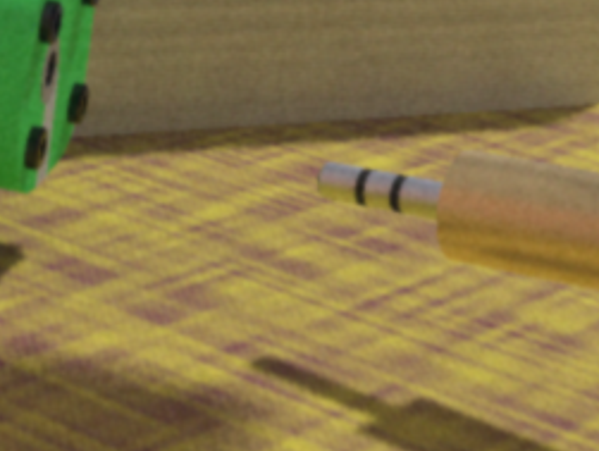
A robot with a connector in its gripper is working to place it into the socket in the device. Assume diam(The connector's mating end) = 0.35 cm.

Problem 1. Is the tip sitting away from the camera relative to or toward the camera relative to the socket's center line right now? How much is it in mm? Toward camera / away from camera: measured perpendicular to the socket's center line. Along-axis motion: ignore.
1.6 mm away

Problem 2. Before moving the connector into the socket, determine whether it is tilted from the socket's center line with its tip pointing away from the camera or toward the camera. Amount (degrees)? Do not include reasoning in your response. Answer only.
21 degrees away

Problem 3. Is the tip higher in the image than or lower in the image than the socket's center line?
Lower

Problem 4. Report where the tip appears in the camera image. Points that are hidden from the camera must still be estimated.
(323, 179)

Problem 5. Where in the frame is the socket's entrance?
(50, 69)

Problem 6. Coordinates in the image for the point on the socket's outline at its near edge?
(46, 68)

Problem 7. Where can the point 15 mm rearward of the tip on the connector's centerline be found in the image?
(471, 207)

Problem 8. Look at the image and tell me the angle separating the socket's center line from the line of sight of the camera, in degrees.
78

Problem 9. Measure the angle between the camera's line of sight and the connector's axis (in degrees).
63

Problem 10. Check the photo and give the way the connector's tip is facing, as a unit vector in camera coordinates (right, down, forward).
[-0.77, -0.11, 0.63]

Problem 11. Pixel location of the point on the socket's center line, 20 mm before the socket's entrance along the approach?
(254, 106)

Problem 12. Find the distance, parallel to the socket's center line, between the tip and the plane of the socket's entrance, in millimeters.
27.3 mm

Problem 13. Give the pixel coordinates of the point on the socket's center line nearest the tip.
(331, 120)

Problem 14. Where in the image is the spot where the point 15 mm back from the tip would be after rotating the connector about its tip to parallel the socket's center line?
(485, 209)

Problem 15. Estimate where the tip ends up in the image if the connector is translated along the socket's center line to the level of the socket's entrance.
(43, 126)
